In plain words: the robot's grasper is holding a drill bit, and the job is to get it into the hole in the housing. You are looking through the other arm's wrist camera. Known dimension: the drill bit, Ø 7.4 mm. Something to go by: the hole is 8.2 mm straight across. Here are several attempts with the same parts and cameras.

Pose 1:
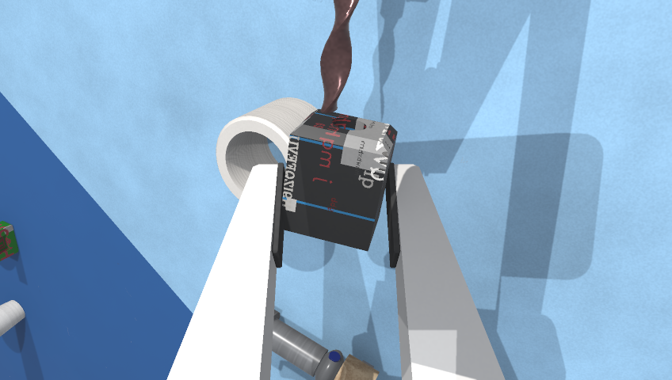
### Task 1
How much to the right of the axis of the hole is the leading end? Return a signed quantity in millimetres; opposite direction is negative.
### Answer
-5.2
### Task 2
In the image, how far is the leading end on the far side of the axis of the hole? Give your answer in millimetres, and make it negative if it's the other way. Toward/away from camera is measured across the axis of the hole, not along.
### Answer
8.2
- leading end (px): [329, 109]
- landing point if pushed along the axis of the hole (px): [329, 109]
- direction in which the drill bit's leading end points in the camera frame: [-0.15, 0.88, 0.45]

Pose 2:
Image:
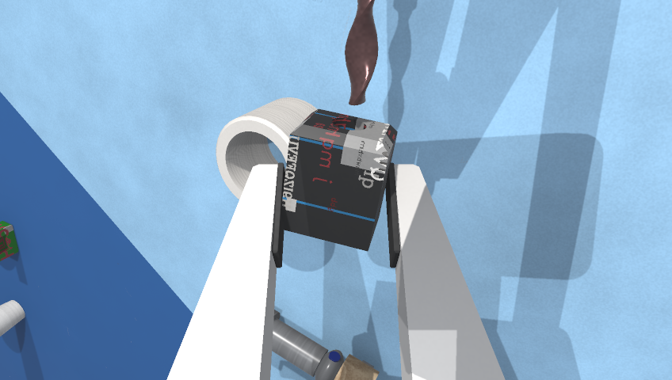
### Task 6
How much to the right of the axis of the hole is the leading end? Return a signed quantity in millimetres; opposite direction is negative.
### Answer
1.0
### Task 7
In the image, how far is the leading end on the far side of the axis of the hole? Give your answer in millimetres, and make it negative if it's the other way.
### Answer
2.9
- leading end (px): [357, 101]
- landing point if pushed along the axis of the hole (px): [353, 120]
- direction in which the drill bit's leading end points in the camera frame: [-0.06, 0.90, 0.44]

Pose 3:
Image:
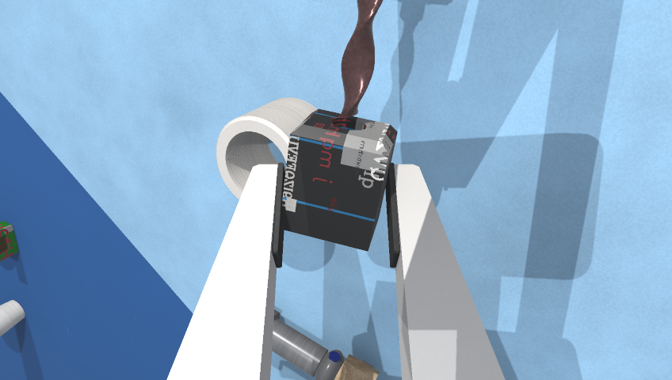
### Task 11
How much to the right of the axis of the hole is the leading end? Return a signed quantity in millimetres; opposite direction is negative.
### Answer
-0.3
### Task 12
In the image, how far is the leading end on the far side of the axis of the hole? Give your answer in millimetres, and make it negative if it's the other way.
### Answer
2.0
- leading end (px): [349, 112]
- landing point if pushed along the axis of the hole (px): [348, 121]
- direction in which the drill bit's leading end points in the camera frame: [-0.15, 0.89, 0.44]

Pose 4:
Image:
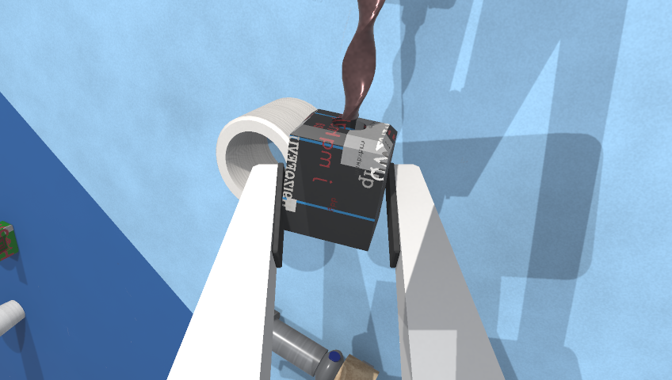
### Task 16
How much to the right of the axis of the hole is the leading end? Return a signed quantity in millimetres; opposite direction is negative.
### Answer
0.0
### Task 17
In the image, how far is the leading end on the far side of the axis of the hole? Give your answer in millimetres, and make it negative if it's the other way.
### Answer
0.0
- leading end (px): [350, 116]
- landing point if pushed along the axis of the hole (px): [349, 123]
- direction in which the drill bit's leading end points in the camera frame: [-0.15, 0.89, 0.44]

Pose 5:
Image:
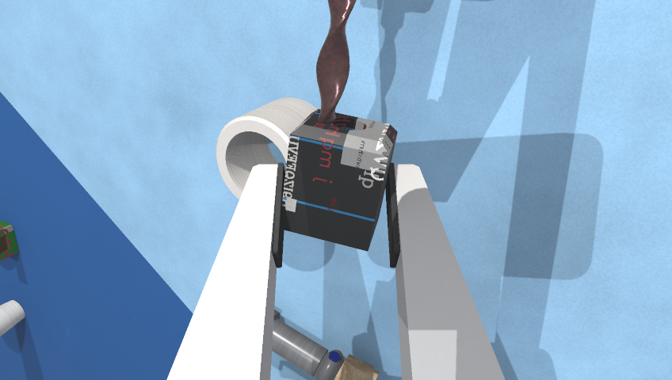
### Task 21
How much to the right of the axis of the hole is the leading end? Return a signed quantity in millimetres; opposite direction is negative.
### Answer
-5.3
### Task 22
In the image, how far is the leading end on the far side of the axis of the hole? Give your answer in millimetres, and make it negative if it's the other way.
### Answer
0.7
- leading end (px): [326, 118]
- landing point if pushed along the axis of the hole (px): [326, 119]
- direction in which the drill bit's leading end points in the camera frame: [-0.12, 0.89, 0.44]

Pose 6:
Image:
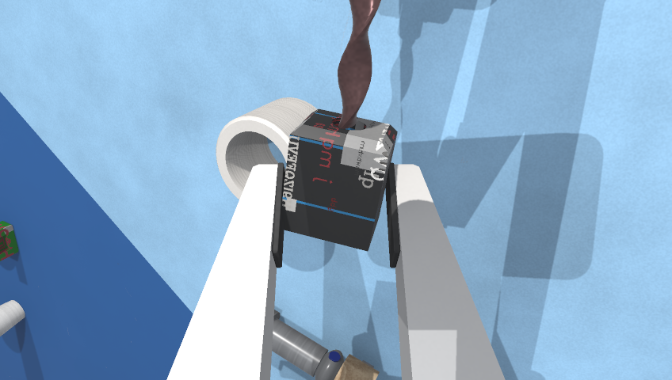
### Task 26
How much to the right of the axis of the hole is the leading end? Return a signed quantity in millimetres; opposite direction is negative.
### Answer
-0.2
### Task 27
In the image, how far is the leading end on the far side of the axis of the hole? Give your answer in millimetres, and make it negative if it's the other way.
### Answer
-1.3
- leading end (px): [348, 123]
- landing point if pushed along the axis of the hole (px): [347, 125]
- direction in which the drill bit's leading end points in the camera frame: [-0.11, 0.84, 0.52]

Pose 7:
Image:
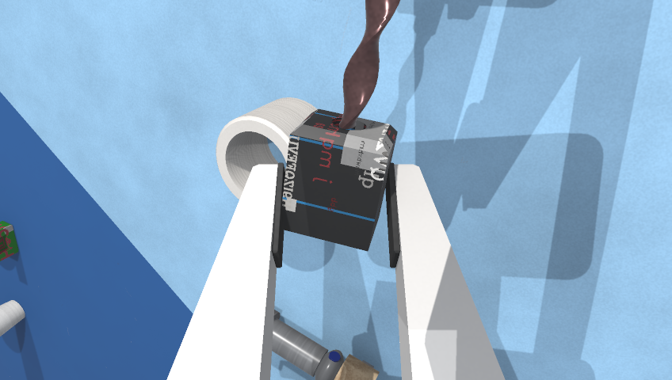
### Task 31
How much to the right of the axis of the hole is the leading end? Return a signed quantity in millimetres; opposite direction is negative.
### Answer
-0.3
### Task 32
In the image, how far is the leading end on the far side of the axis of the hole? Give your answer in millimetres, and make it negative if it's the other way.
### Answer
-1.6
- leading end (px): [347, 124]
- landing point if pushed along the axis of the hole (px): [347, 125]
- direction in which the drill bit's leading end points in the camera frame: [-0.24, 0.86, 0.45]

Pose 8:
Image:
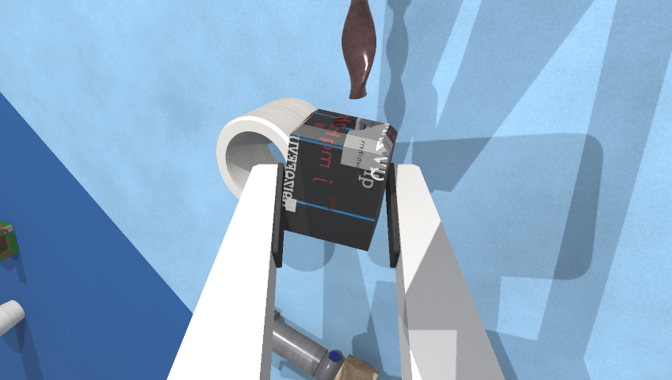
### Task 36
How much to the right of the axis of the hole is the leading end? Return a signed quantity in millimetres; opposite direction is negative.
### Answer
0.9
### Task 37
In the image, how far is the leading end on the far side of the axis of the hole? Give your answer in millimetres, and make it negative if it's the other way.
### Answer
-1.8
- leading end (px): [358, 95]
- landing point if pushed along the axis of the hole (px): [352, 127]
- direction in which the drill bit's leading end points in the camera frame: [0.00, 0.91, 0.41]
